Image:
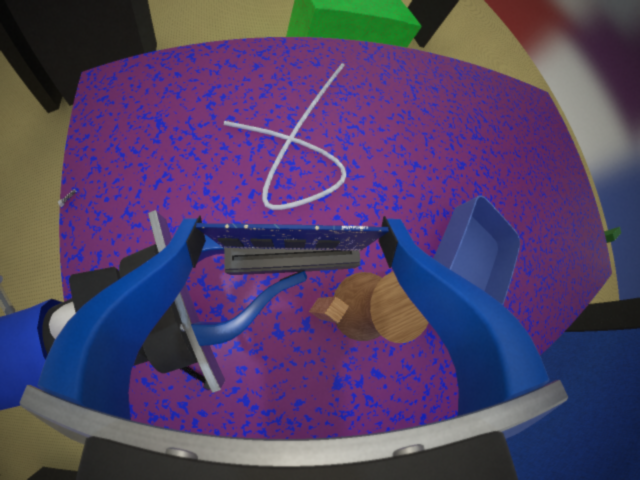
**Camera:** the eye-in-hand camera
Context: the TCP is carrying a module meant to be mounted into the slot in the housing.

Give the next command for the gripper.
Roll the module 4° counterclockwise, as seen from its rear end. Then push it straight in.

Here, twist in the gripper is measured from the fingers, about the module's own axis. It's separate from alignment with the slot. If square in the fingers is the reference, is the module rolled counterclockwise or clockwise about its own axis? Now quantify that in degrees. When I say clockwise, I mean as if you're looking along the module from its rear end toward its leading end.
Clockwise, 1°
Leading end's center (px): (292, 247)
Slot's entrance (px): (292, 255)
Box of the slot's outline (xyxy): [231, 249, 352, 260]
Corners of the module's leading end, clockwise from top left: (226, 244), (358, 247), (358, 250), (225, 247)
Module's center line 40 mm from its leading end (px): (292, 228)
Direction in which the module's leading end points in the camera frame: [-0.05, 0.20, 0.98]
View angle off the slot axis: 9°
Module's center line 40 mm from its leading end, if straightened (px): (292, 227)
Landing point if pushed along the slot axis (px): (292, 255)
